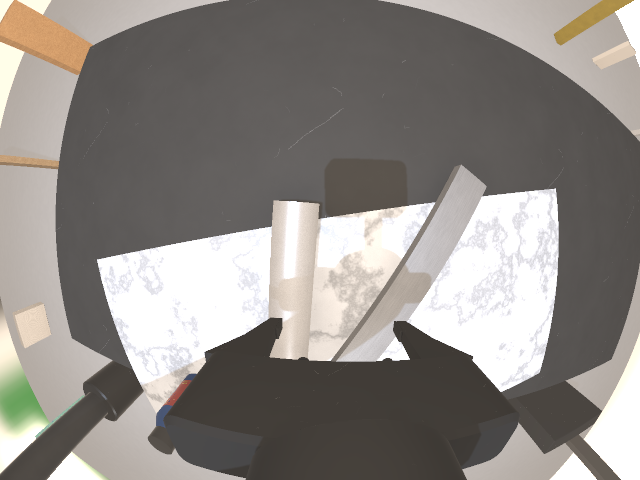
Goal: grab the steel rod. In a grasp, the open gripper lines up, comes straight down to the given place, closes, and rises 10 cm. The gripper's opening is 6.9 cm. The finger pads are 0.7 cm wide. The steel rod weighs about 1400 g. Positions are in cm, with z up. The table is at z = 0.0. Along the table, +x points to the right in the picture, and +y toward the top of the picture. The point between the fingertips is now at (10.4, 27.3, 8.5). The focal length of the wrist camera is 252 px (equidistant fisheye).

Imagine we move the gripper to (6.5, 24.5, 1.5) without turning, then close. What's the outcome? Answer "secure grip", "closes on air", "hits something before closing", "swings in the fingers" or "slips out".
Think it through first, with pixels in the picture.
Open fingertips: (254, 315) and (328, 320)
Their height above the table: 1.5 cm
Way in: clear.
The fingers overlap it by 2.3 cm from their tips.
Width at the pads: 3.7 cm
Once gripped, the pads press on it head-on.
Weight: about 1400 g
Center of mass: (290, 294), 2.6 cm horizontally from the middle of where it's gripped
That's more twist than the pads can resist.
Answer: swings in the fingers
